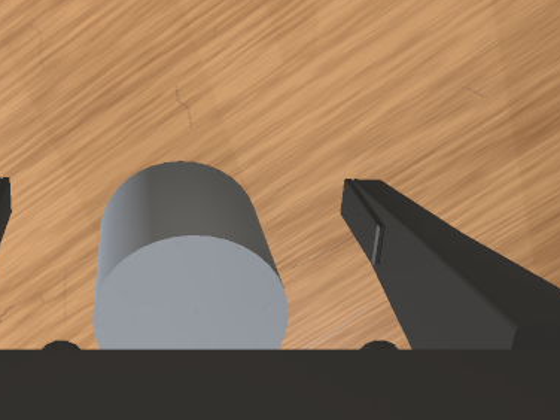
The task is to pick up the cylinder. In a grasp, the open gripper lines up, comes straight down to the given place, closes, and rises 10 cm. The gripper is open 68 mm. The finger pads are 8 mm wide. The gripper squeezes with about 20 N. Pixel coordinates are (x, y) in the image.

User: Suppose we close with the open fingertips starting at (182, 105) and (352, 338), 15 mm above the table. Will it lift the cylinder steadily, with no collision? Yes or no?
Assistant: No
